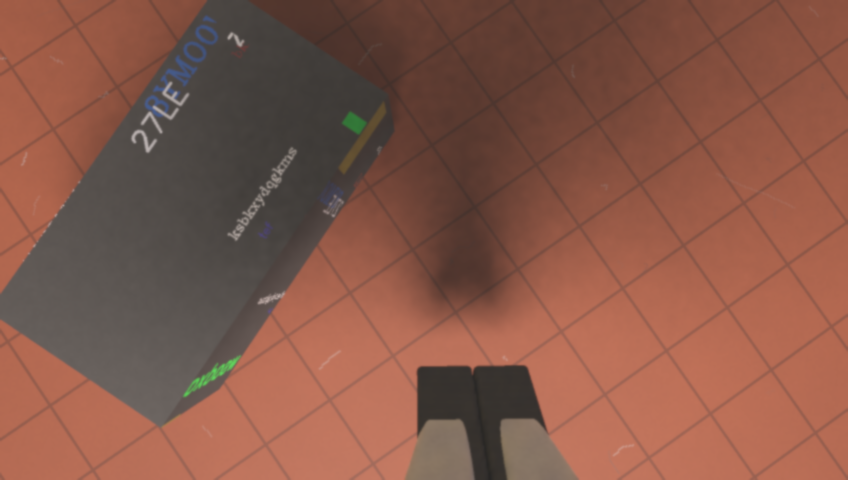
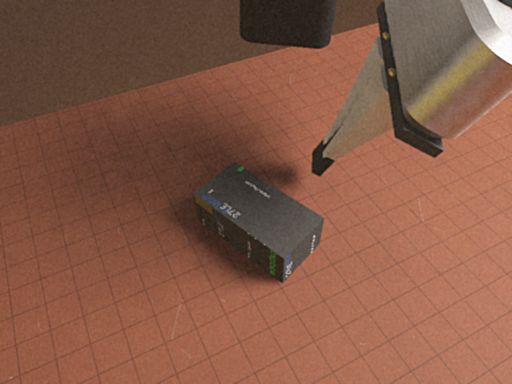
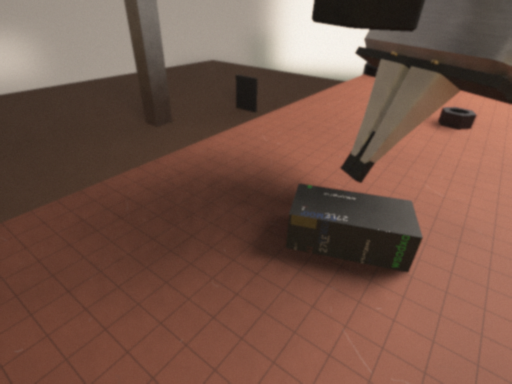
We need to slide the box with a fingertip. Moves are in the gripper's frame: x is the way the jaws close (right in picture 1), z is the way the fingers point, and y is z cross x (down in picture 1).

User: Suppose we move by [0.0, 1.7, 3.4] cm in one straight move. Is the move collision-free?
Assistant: No

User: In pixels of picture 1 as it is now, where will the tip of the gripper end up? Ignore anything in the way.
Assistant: [455, 344]

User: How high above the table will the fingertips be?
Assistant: -2.4 cm

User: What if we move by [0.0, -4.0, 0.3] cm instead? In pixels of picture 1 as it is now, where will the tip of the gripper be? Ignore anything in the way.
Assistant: [480, 160]

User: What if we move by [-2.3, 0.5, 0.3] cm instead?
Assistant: [352, 391]

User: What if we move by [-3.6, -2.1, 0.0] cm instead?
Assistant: [261, 281]
